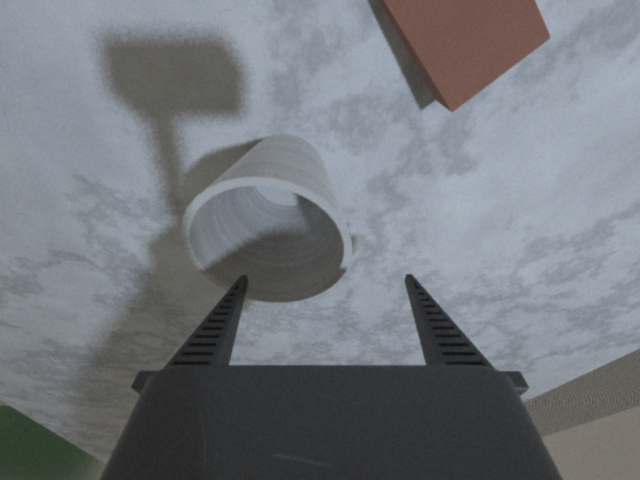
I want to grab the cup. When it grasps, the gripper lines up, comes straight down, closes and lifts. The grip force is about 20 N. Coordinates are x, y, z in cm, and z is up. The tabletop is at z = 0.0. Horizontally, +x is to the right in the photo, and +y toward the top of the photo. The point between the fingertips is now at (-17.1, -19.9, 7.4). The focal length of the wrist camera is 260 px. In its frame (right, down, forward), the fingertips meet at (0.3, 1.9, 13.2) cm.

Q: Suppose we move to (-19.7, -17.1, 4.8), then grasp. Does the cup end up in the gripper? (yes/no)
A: yes
